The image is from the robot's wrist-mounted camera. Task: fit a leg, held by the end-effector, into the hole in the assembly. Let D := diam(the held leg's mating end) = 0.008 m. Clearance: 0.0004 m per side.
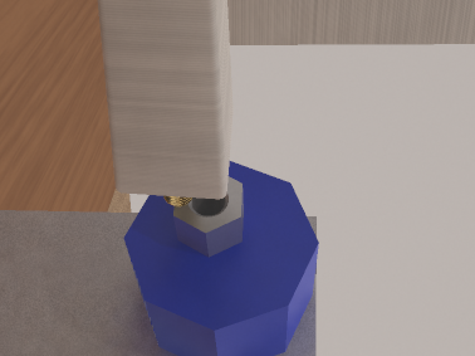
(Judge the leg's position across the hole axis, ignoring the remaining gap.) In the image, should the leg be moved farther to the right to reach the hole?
Yes
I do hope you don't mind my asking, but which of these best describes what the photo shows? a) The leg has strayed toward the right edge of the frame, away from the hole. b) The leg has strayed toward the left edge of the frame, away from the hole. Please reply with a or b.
b
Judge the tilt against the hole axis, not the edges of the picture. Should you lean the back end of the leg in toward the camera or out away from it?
away
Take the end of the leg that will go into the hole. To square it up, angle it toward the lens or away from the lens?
Toward the lens
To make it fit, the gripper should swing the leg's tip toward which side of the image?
Right
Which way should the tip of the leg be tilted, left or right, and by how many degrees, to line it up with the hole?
Right, 3 degrees
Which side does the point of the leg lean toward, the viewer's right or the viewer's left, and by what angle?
The viewer's left, 3°
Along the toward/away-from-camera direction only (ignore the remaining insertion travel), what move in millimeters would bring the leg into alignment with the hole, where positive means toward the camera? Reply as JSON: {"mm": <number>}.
{"mm": 1.6}
